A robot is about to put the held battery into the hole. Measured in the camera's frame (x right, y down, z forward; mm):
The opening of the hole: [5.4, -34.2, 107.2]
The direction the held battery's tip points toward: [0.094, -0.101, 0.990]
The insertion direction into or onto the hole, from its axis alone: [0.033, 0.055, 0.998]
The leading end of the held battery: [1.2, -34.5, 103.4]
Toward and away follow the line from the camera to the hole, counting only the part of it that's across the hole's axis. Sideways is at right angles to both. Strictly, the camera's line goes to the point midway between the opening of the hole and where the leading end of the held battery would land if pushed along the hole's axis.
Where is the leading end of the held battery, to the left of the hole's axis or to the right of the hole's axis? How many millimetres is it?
Left, 4.1 mm
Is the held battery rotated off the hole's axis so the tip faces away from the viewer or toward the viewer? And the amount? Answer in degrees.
Away, 9.0°
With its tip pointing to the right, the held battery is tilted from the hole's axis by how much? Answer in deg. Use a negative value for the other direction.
3.6
